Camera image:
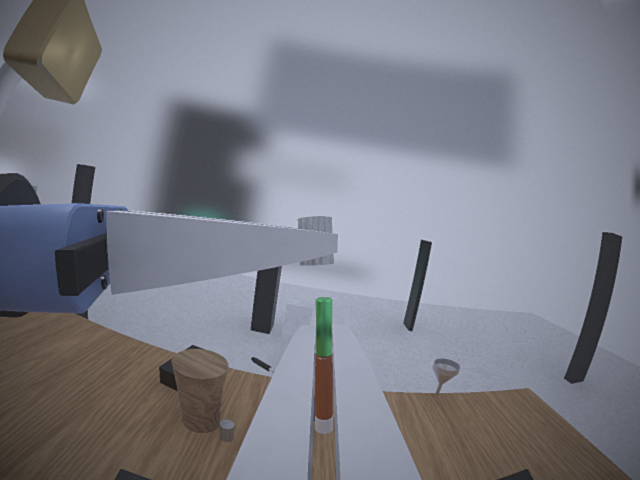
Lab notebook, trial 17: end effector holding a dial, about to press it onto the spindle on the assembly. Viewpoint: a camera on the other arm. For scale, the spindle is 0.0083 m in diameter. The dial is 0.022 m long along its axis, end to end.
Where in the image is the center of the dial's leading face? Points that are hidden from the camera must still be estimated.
(316, 264)

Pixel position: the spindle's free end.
(324, 298)

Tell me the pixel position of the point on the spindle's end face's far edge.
(323, 296)

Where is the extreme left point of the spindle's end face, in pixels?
(317, 298)

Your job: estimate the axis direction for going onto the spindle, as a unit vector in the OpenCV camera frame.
[0.00, 1.00, 0.03]

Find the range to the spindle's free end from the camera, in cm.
14.6 cm

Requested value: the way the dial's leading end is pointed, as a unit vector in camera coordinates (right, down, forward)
[0.05, 1.00, -0.05]

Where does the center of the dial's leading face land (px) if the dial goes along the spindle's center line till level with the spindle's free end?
(316, 299)

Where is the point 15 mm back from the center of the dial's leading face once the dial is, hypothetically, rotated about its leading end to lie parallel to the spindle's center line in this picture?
(316, 233)

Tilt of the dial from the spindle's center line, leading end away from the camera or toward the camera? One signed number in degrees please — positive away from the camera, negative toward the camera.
-5

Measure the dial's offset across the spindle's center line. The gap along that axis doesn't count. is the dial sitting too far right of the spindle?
no

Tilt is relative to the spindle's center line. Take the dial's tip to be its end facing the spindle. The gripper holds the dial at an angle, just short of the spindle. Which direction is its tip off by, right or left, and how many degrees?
Right, 3 degrees

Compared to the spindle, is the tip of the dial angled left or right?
Right.
